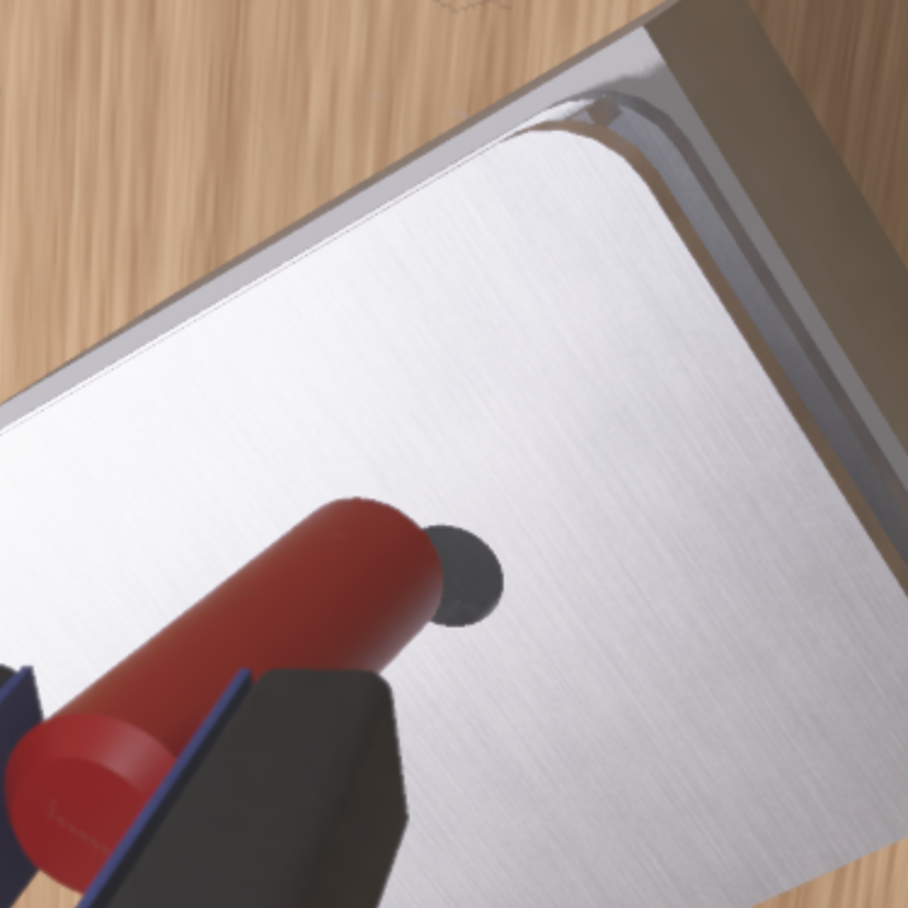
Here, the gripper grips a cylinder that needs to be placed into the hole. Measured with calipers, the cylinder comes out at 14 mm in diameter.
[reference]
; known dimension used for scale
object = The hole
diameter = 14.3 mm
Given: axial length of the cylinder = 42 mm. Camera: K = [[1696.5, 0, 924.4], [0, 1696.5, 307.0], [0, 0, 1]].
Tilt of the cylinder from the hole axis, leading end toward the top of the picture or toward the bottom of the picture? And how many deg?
Down, 3°

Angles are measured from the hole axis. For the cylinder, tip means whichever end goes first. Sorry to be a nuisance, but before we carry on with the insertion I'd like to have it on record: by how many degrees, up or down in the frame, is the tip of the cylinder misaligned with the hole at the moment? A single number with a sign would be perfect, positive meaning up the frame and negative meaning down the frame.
-3°

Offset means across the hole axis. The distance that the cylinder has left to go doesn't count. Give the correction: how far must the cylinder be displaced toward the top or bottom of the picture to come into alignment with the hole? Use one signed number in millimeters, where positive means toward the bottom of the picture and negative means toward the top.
+29.8 mm

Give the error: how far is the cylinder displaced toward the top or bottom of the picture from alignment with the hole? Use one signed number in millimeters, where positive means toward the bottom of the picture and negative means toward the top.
-29.8 mm

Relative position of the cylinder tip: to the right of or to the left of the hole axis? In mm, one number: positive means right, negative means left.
14.9

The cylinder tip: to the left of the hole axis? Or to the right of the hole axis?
Right

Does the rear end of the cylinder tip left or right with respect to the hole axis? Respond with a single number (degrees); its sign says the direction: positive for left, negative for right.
3
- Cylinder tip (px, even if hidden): (376, 562)
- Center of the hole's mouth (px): (447, 576)
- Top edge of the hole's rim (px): (442, 524)
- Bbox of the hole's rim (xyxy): [391, 524, 504, 627]
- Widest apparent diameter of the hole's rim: 115 px
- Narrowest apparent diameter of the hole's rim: 98 px
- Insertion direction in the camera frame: [0.07, -0.32, 0.95]
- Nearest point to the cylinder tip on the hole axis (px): (255, 841)
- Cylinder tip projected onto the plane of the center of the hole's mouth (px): (548, 354)
